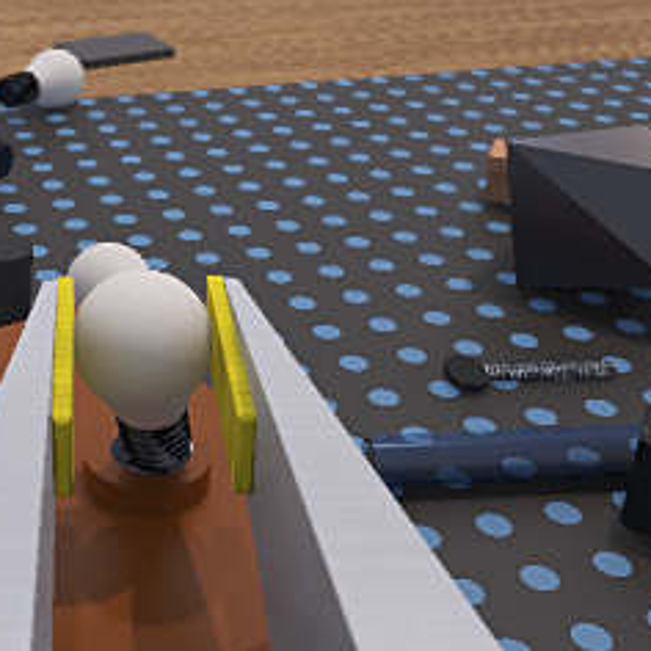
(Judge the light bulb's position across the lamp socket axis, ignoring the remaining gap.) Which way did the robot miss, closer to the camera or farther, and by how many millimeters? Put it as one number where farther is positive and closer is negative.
-3.4 mm
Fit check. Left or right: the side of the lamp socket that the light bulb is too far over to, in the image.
Right
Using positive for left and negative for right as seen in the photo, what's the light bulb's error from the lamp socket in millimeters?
-1.7 mm
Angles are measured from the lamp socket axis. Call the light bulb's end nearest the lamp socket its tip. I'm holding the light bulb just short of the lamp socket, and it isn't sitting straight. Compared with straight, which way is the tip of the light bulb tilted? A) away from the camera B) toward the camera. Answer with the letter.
A
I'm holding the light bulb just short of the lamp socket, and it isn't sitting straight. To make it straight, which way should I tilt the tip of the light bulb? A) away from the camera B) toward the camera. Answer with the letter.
B
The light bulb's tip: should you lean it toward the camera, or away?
toward
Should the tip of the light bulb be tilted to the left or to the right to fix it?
The tip should be tilted to the left.
